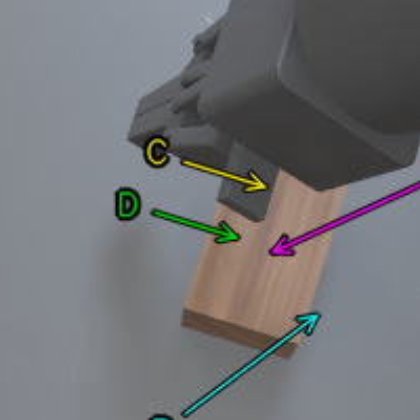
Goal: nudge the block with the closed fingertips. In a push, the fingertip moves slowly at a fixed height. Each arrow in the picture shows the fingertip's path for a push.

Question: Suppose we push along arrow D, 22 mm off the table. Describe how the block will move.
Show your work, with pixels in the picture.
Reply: The push goes from (154, 212) to (235, 237).
In the picture, it goes mostly right.
The center of mass is at (263, 254). Projected to the push's height, it's at (265, 246).
The push's line passes through the center of mass.
Pushing right, through the center of mass, slides it with almost no turn.
Answer: It slides along with almost no turn.
